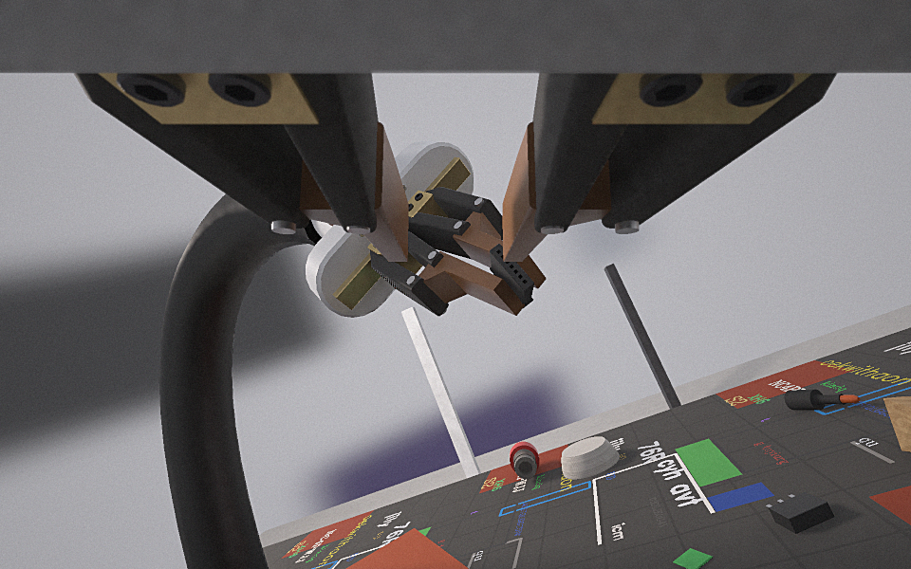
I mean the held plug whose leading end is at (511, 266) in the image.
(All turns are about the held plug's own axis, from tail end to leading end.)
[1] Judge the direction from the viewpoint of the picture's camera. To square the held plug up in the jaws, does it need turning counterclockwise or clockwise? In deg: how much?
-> 13° counterclockwise
